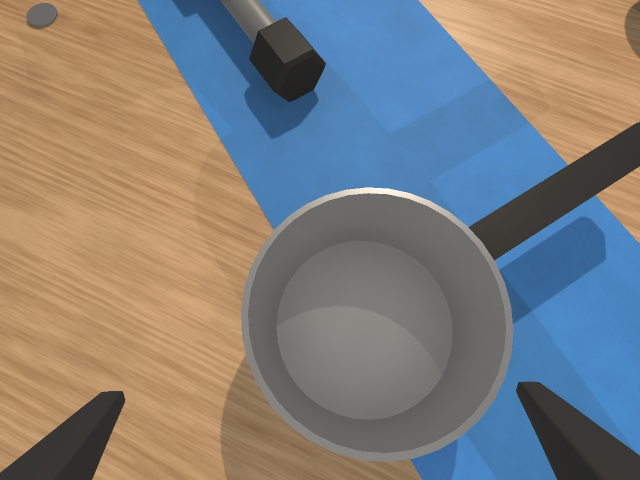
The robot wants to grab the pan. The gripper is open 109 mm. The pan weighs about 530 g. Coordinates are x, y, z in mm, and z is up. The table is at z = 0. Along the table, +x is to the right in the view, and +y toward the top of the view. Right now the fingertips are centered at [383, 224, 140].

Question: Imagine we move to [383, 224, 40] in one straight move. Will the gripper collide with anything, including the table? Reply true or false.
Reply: true

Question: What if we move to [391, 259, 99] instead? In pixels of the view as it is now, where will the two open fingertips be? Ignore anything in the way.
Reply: [204, 299] and [474, 293]

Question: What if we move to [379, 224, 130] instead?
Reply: [125, 394] and [487, 385]

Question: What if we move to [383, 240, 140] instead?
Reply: [133, 336] and [508, 328]

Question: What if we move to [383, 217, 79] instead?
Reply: [190, 407] and [451, 401]
